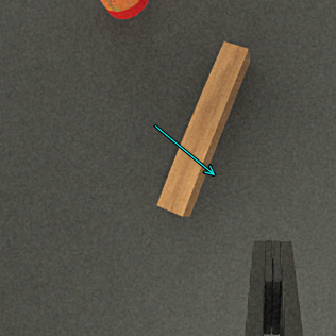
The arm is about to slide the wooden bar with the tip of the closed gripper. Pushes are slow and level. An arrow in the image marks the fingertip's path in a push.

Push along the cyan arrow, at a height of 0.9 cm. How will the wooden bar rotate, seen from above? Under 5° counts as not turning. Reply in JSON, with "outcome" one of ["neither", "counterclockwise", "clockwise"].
{"outcome": "counterclockwise"}
